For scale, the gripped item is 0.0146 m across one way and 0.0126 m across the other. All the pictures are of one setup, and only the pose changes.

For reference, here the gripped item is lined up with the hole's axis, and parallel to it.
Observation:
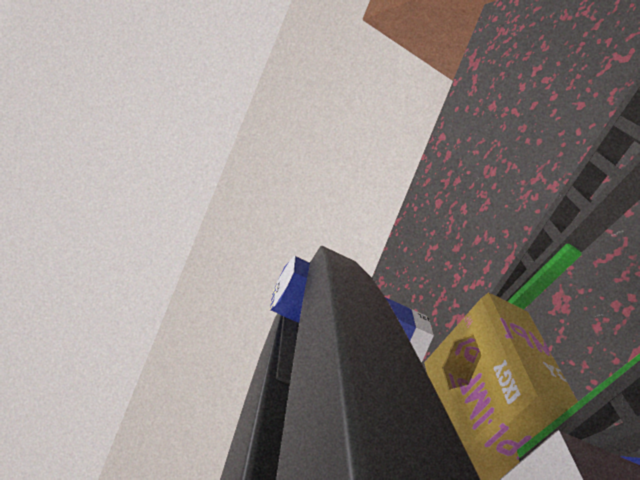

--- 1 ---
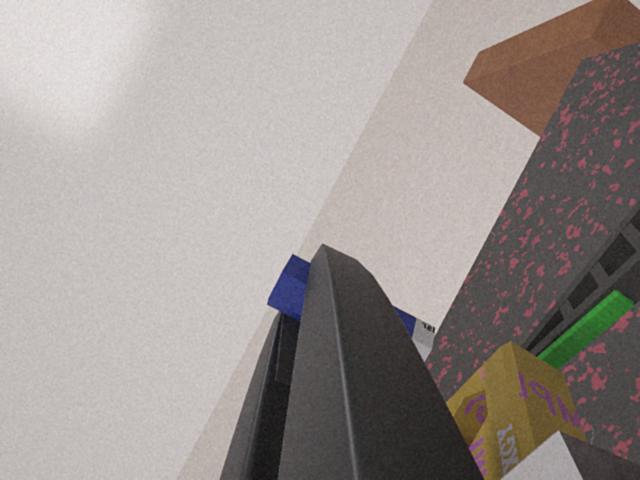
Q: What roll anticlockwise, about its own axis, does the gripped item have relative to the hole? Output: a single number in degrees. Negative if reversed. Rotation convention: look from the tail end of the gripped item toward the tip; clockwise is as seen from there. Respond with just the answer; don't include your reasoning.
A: -13
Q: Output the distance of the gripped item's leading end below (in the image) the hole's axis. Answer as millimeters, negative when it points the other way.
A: -8
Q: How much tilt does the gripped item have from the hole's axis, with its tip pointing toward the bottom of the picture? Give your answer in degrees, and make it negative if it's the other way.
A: -4
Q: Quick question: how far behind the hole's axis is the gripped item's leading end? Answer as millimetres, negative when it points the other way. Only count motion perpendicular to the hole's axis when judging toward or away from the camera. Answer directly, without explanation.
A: 14
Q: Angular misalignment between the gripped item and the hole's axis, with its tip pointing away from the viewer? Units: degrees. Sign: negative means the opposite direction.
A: -3
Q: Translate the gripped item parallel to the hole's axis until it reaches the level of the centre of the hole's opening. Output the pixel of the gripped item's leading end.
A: (460, 376)
